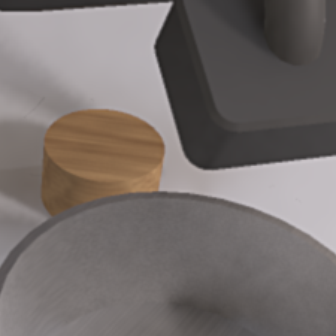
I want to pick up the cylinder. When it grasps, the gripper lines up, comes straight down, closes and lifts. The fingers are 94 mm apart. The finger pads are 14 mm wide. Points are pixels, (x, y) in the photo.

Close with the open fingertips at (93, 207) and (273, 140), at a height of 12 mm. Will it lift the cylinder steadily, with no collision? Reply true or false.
false
